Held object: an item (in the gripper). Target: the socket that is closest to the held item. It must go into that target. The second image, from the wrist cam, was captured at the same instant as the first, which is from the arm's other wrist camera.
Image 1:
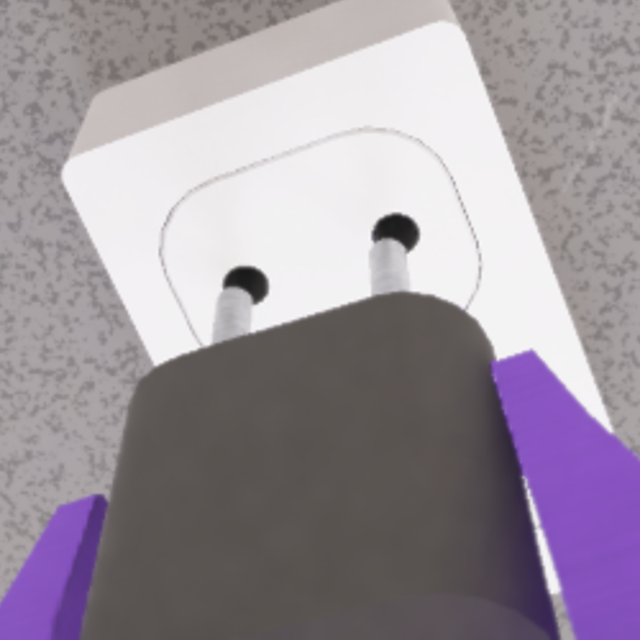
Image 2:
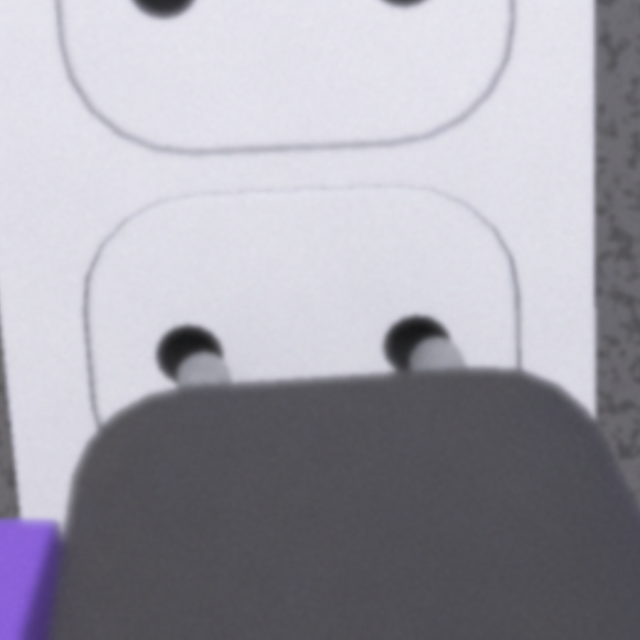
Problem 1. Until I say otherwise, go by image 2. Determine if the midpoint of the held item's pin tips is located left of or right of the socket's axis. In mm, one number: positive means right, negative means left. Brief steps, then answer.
Leading end at [320, 368], socket at [303, 350]
Gap along the axis ≈ 3.0 mm
Pushed straight in, it lands at [319, 349]
Its miss has a component of 16.5 px right
Scale that way ≈ 11.99 px/mm
Offset = 16.5 / 11.99 = 1.4 mm
Answer: 1.4
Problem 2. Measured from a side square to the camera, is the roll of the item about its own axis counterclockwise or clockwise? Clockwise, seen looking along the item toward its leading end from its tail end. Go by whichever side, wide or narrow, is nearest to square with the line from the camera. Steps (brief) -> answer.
Across its leading end, its midline runs from [178, 377] to [461, 358]
Square to the camera, that would run from [180, 390] to [460, 345]
So it's rolled about 6° clockwise
Answer: Clockwise
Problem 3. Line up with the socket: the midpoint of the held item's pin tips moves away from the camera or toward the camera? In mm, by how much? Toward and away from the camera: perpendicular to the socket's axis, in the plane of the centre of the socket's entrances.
0.0 mm
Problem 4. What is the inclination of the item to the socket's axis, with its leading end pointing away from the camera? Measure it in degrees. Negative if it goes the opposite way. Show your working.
If it were straight, the item would be seen about 29° from end-on
It's seen about 26° from end-on
Its tail end leans 29 - 26 = 3° toward the camera, so its leading end points away from the camera
Answer: 3
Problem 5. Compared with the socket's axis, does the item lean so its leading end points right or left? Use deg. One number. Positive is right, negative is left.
-3
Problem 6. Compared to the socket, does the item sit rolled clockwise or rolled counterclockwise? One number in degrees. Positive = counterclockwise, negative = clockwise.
0
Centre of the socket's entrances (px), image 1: [320, 260]
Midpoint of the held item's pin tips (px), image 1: [309, 277]
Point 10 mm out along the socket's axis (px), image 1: [322, 306]
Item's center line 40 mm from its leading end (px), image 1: [309, 552]
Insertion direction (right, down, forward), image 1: [0.04, -0.31, 0.95]
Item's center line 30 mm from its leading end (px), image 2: [353, 576]
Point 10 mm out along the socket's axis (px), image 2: [304, 414]
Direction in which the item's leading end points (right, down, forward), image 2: [-0.03, -0.19, 0.98]
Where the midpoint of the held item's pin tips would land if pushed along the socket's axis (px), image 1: [309, 264]
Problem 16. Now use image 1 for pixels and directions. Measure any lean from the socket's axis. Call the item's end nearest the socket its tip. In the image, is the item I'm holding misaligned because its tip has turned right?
Yes
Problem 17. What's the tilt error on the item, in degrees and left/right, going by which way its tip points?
2° right
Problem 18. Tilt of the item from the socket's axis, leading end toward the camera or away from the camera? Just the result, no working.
Toward
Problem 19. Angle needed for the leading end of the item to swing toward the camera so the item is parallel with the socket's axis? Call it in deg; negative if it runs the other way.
-4
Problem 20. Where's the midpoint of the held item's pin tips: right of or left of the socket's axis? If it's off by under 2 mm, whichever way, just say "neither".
neither
